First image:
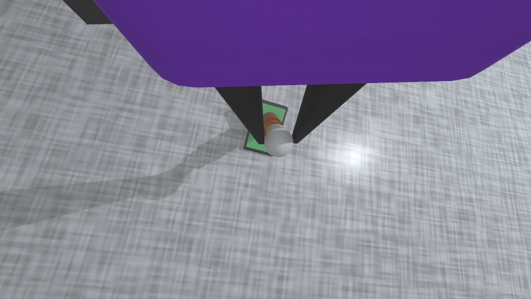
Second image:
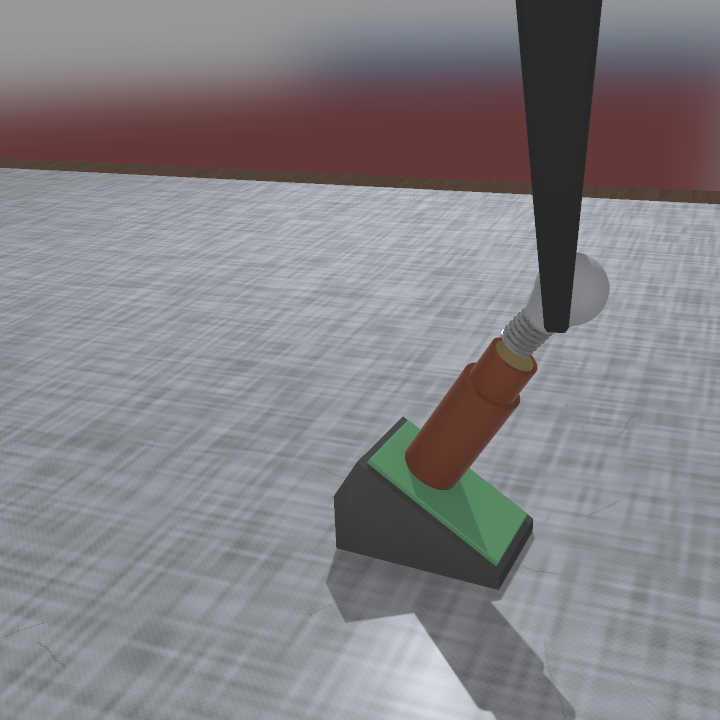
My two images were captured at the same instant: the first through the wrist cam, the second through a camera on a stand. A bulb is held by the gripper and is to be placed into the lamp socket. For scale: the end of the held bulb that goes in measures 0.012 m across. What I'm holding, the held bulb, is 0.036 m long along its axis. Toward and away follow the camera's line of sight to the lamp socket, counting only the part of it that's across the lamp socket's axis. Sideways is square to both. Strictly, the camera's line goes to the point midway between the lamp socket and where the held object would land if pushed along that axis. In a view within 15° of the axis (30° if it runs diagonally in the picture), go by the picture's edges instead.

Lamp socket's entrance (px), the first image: (273, 131)
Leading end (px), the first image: (276, 130)
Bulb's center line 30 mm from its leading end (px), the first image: (279, 145)
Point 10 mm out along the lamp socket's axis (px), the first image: (274, 134)
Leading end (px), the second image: (514, 343)
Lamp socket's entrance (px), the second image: (514, 355)
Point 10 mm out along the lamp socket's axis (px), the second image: (532, 331)
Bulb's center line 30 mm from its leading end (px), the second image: (582, 278)
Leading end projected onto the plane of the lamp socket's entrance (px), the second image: (511, 348)
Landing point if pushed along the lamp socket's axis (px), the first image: (276, 129)
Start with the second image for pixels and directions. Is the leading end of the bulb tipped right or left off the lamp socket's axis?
Left
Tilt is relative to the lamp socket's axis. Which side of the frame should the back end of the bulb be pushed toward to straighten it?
Left
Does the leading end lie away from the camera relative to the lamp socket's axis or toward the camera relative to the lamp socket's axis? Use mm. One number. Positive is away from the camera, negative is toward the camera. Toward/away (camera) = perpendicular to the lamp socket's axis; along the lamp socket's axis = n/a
3
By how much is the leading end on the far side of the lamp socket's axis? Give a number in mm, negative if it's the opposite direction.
3
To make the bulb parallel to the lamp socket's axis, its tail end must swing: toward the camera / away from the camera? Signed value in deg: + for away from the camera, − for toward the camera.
0
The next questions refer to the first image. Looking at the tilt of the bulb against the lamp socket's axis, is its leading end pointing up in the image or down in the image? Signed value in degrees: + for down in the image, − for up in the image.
-8
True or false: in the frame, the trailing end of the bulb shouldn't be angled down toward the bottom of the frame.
True
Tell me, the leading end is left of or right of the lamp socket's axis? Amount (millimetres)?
Right, 3 mm
